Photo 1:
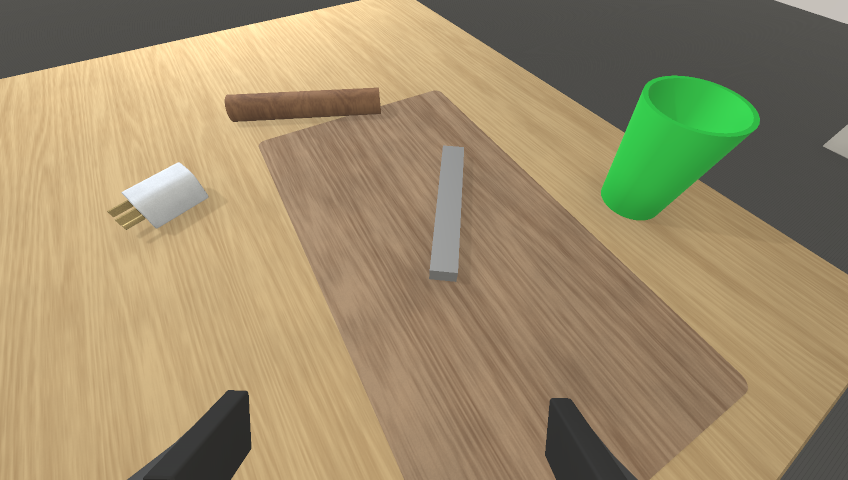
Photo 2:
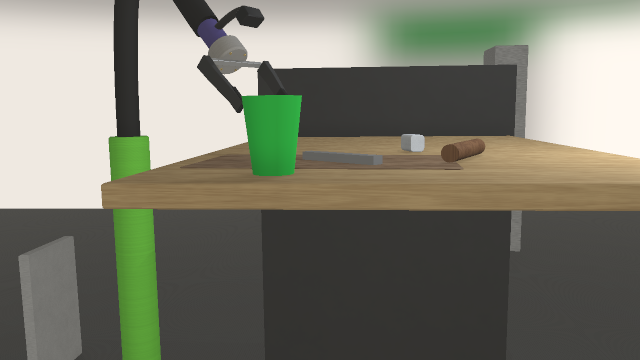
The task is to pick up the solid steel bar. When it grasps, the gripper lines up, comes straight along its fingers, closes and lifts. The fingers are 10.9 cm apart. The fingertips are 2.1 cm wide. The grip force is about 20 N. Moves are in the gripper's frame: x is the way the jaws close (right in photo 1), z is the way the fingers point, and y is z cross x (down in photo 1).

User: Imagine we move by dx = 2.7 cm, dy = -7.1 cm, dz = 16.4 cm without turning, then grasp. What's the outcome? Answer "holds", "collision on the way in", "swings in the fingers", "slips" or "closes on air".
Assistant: holds

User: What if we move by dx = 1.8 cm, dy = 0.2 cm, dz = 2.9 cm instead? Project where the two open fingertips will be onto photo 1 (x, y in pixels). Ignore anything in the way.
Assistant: [323, 382] and [564, 387]

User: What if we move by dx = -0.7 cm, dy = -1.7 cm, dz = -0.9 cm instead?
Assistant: [212, 392] and [539, 399]

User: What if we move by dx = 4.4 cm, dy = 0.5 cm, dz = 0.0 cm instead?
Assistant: [369, 436] and [662, 443]

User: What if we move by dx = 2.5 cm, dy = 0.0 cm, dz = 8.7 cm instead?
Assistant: [361, 327] and [537, 331]

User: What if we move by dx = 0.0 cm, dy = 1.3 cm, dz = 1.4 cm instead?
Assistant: [268, 426] and [532, 432]

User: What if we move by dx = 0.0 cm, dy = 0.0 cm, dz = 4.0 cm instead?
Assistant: [291, 365] and [517, 370]

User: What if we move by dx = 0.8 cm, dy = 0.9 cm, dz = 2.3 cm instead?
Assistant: [296, 403] and [544, 409]

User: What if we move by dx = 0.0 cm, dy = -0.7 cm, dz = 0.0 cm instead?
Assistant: [249, 402] and [547, 409]
